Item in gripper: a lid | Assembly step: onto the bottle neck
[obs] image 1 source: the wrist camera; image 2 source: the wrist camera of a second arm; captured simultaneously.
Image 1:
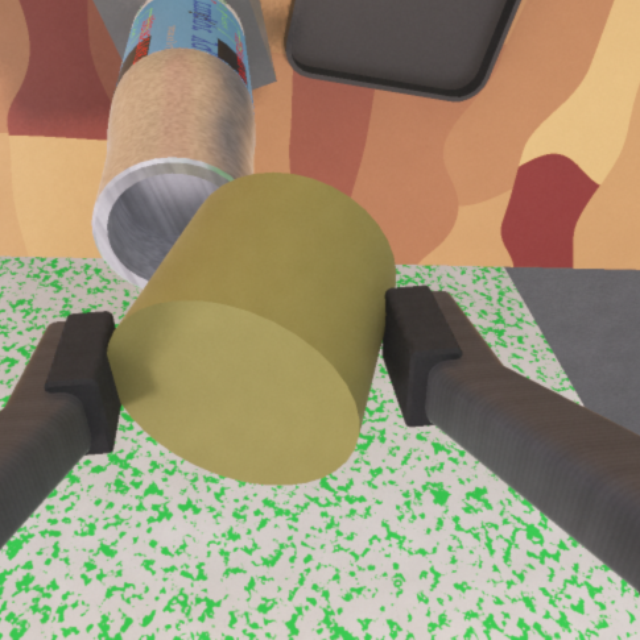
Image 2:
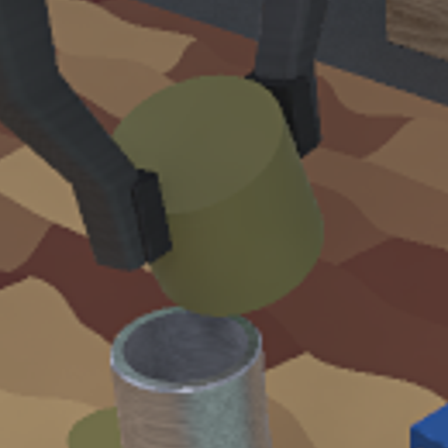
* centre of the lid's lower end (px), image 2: [239, 246]
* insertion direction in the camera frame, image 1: [-0.07, -0.63, 0.78]
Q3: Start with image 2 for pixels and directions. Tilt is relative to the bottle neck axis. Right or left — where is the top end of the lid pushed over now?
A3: It is pushed over to the left.
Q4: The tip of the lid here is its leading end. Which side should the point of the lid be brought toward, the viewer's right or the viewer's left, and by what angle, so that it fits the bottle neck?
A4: The viewer's left, 14°
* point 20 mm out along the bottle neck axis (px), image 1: [172, 303]
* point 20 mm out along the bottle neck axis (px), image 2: [175, 260]
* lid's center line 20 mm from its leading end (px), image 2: [210, 181]
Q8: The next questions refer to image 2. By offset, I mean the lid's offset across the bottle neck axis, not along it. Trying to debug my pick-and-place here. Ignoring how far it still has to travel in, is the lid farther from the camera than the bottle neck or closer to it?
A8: Farther
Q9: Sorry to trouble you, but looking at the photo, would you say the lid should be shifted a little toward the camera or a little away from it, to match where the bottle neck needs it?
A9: toward
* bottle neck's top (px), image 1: [176, 233]
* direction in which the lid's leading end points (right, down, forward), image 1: [0.29, -0.62, 0.73]
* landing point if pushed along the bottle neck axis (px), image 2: [243, 298]
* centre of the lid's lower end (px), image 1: [289, 265]
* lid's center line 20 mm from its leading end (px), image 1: [254, 344]
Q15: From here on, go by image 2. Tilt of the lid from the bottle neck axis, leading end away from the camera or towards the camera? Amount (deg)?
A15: 16° away
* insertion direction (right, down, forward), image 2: [0.04, 0.85, 0.52]
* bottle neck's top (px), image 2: [185, 345]
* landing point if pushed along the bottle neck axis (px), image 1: [283, 224]
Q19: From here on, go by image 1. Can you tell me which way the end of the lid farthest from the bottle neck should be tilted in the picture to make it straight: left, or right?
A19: Right
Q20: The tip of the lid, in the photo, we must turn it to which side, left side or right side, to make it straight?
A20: left
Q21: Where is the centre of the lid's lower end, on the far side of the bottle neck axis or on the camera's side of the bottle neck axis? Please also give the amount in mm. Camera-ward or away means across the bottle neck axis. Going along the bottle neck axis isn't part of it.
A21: 1 mm to the camera's side
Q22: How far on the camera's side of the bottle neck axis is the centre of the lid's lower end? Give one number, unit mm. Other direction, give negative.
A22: 1
